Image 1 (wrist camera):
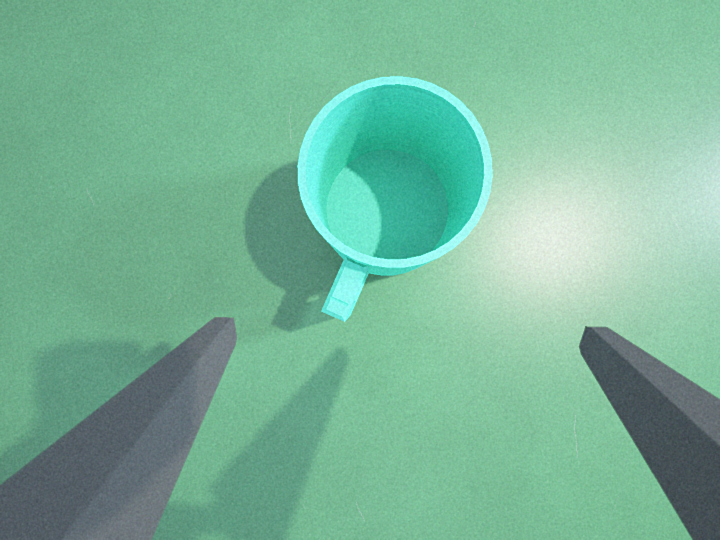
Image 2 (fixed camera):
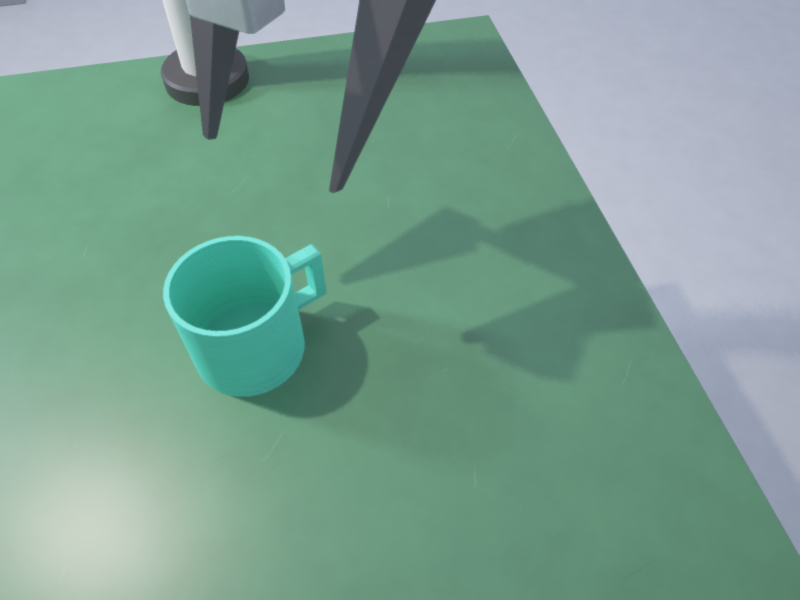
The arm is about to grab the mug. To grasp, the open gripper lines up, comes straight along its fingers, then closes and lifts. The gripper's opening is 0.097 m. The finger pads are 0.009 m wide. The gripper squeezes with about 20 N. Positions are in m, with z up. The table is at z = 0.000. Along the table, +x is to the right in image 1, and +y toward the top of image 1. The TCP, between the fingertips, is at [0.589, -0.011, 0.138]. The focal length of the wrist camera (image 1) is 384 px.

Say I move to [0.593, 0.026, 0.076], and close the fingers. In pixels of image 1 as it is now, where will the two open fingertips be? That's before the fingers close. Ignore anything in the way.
[294, 233] and [512, 237]

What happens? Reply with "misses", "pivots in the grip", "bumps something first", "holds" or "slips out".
slips out

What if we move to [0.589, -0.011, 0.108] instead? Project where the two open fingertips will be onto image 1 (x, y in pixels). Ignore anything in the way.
[264, 321] and [536, 328]

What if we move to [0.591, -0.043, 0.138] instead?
[243, 445] and [595, 457]

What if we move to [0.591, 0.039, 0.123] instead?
[262, 172] and [560, 176]

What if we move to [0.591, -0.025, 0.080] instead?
[287, 347] and [513, 353]

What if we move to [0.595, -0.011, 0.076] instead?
[298, 314] and [519, 319]

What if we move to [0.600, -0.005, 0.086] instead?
[306, 303] and [541, 308]

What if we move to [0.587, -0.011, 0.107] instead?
[259, 319] and [529, 326]

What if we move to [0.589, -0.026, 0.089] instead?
[277, 354] and [516, 361]
